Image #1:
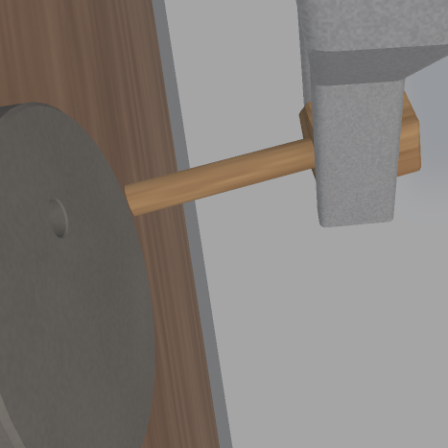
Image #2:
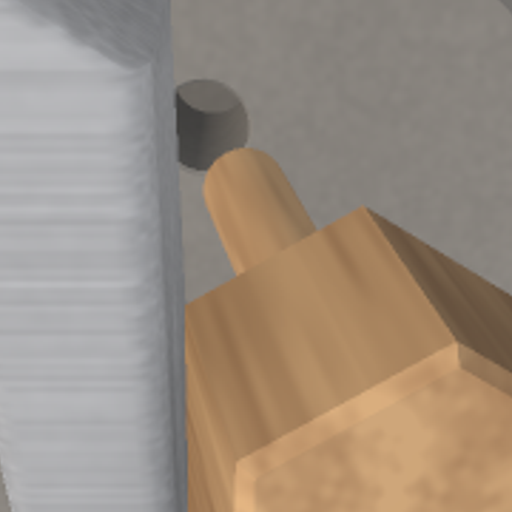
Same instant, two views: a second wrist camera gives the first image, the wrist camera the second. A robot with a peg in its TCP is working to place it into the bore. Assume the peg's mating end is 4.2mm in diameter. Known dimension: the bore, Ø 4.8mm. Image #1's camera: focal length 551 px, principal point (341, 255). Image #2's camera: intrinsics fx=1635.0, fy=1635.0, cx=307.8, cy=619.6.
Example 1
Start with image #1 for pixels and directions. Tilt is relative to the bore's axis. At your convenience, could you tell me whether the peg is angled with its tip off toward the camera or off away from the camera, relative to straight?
Toward
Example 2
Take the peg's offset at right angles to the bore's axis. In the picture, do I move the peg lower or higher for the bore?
Move it lower in the picture.
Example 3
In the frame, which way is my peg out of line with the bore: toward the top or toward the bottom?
top
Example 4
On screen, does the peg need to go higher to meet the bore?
No
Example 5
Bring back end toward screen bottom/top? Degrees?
Toward screen bottom, 6°
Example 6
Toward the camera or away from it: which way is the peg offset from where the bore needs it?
Away
